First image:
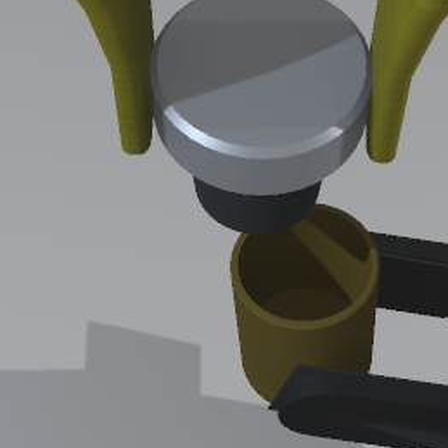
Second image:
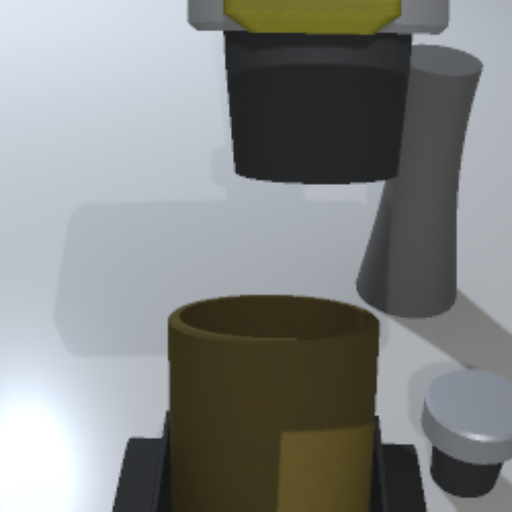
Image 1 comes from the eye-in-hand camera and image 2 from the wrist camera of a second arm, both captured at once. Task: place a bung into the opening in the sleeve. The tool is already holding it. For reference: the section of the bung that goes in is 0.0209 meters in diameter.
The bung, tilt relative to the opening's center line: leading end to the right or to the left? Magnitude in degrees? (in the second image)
1 degree right
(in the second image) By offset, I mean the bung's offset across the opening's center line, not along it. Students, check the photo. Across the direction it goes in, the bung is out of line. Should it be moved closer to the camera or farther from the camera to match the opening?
Closer
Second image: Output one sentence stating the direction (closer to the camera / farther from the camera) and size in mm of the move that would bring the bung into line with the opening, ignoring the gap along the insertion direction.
Move it 6.9 mm closer to the camera.
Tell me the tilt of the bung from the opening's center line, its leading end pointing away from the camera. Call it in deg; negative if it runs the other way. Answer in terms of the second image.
4
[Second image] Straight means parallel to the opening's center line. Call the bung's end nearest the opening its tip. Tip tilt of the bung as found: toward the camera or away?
As found, the tip is tilted 4° away from the camera.
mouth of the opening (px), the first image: [304, 262]
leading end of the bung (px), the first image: [257, 181]
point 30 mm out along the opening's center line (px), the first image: [302, 146]
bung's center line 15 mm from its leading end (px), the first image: [259, 118]
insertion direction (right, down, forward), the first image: [0.06, 0.45, 0.89]
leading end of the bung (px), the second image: [316, 171]
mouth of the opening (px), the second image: [273, 315]
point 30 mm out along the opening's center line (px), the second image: [279, 49]
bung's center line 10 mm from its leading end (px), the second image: [317, 87]
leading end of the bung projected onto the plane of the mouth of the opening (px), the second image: [312, 303]
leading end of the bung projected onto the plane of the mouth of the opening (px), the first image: [262, 239]
